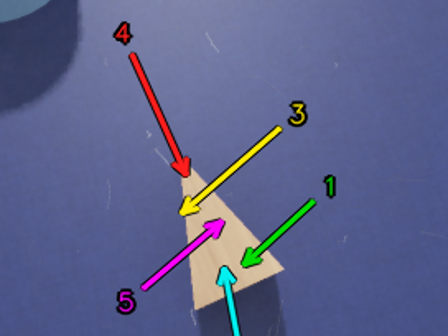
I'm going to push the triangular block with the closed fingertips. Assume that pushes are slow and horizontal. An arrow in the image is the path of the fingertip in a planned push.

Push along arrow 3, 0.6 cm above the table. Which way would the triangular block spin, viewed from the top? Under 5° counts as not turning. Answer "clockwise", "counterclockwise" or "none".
counterclockwise
